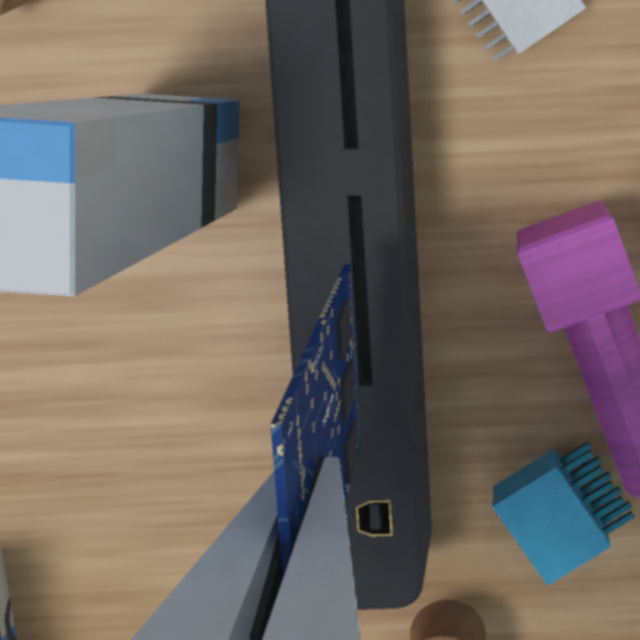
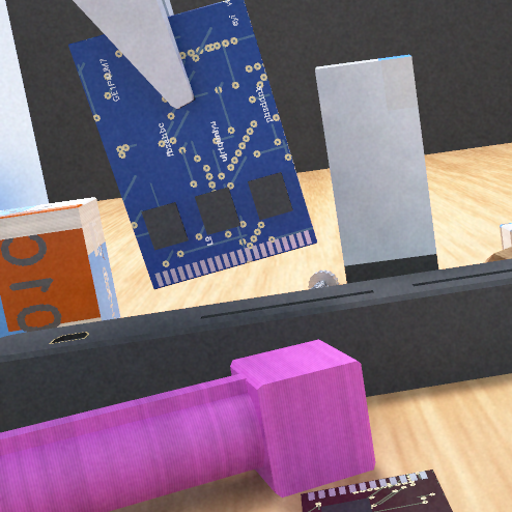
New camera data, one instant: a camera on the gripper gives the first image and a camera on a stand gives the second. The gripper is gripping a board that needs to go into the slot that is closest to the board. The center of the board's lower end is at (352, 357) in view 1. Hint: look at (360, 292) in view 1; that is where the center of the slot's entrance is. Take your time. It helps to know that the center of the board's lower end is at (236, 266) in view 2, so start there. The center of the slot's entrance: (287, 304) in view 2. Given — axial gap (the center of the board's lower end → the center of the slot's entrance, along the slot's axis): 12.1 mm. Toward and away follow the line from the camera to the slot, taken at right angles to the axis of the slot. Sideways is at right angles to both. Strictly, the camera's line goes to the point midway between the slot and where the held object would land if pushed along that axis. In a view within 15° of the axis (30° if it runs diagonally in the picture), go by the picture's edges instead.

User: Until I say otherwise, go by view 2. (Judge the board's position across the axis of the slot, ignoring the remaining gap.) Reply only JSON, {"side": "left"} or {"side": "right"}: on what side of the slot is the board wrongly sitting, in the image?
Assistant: {"side": "left"}
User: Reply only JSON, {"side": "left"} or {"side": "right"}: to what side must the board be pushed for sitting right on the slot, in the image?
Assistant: {"side": "right"}
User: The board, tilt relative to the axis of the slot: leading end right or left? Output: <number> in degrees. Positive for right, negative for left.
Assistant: 8
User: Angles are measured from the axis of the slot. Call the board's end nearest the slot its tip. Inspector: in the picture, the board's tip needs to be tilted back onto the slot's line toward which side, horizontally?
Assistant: Left
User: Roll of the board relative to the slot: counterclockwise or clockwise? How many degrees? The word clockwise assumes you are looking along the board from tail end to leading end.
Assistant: clockwise, 2°
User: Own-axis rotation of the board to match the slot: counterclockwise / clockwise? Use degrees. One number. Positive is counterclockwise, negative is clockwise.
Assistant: 2
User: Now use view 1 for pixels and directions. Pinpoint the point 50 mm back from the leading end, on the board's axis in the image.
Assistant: (305, 496)
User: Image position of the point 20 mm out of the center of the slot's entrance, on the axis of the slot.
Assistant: (344, 316)
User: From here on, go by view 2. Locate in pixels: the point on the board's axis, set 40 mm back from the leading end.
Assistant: (187, 116)
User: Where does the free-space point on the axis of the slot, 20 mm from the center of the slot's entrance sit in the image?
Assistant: (275, 230)
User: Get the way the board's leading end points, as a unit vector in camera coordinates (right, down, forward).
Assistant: [0.26, 0.94, 0.23]
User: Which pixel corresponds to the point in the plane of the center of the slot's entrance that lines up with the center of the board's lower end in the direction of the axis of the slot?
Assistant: (244, 310)
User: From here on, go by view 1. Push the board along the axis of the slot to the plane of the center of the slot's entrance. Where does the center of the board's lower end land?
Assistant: (361, 339)
